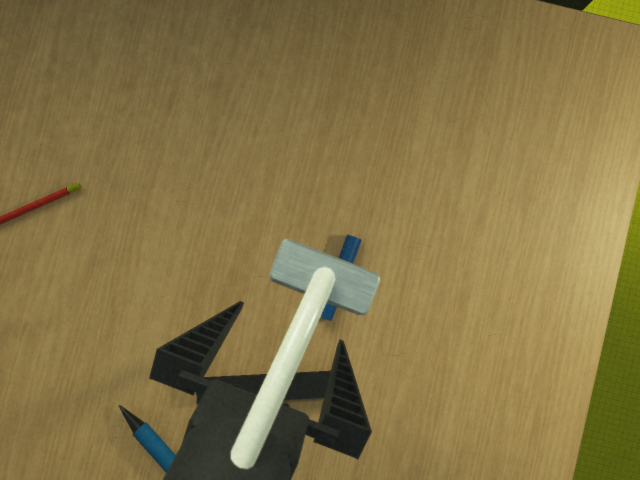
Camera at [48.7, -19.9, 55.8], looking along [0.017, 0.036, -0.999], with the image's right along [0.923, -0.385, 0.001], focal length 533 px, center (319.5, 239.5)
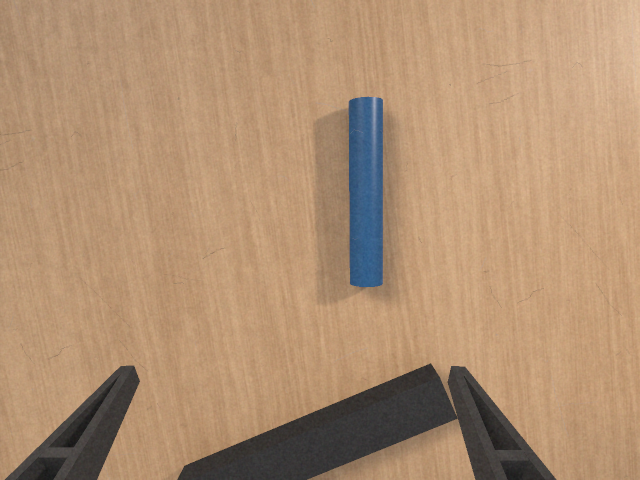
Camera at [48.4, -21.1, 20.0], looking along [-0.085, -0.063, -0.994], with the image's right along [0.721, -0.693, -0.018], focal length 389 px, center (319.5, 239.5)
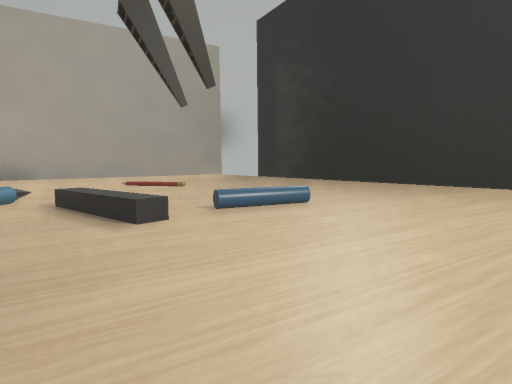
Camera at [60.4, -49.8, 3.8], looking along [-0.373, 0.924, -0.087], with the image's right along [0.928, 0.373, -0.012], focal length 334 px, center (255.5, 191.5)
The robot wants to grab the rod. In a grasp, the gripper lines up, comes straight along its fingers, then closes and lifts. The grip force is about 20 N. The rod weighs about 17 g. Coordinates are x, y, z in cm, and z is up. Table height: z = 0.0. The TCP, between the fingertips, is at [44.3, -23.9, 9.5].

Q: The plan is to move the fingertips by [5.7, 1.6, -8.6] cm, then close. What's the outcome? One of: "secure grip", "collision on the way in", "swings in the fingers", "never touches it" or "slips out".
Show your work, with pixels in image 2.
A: Open fingertips: [278, 195] and [460, 194]
Their height above the table: 1.0 cm
Way in: clear.
The fingers overlap it by 0.9 cm from their tips.
Width at the pads: 1.5 cm
Once gripped, the pads press on it about 5° from head-on.
Weight: about 17 g
Center of mass: [366, 194]
The pads can hold that.
Answer: secure grip

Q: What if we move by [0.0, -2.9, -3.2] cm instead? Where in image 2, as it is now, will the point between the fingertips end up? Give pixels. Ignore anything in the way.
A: [354, 390]

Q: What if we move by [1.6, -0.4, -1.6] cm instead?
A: [341, 327]
